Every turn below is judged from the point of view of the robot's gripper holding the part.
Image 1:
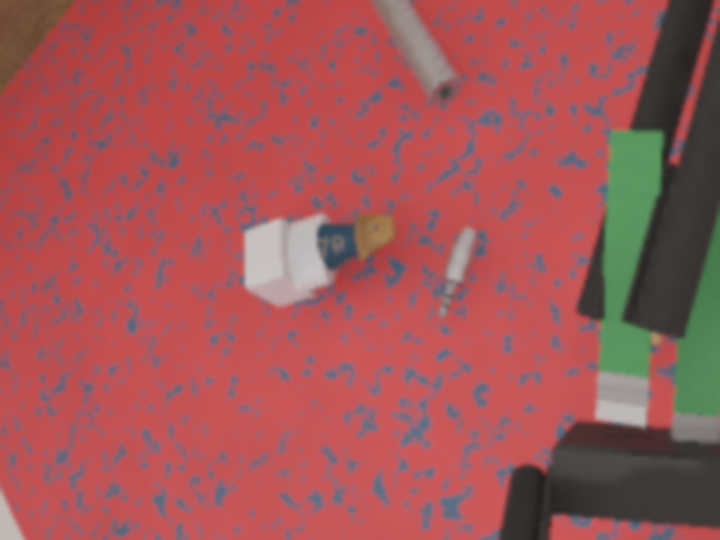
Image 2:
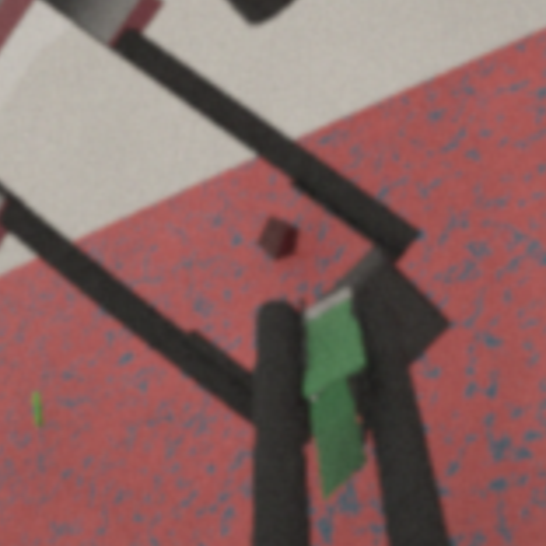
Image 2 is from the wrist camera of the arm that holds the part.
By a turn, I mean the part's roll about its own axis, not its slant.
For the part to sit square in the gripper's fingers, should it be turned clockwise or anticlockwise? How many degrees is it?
clockwise, 31.2°
